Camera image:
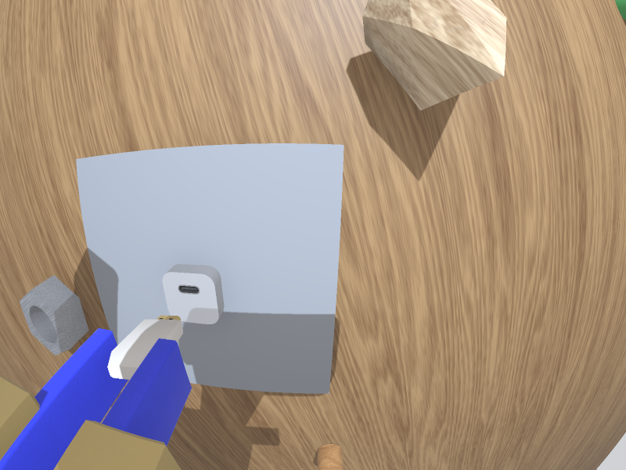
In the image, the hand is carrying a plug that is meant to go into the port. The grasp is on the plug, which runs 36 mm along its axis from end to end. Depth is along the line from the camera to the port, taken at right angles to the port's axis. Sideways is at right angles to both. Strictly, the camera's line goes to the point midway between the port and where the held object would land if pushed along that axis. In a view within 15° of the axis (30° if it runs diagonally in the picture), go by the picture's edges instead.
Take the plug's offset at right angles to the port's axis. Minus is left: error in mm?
1.0 mm
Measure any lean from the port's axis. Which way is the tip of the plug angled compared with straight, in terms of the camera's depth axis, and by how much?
Away from the camera, 14.8°
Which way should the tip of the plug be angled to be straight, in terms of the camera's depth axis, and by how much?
Toward the camera, 14.8°
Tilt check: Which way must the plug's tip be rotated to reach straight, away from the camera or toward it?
The tip must be rotated 14.8° toward the camera.
